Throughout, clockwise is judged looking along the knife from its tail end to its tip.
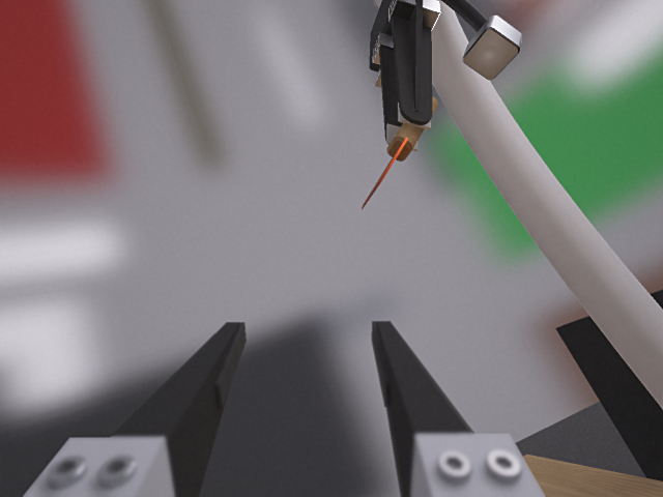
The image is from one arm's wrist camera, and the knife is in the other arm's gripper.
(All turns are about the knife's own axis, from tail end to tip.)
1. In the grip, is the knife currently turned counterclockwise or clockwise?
counterclockwise

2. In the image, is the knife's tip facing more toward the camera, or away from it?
toward

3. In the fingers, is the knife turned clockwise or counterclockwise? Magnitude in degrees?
4.2 deg counterclockwise
